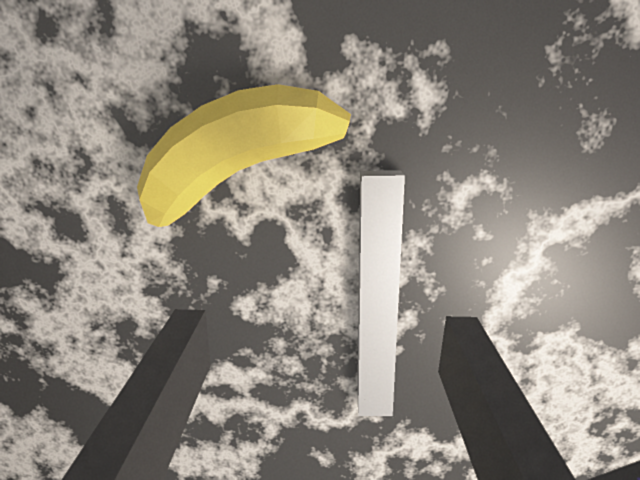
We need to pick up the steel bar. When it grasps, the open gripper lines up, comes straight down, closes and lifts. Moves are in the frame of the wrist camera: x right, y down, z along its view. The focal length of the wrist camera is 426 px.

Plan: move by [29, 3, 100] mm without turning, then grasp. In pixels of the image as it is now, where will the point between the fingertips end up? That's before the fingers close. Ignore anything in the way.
[376, 301]

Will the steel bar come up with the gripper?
Yes
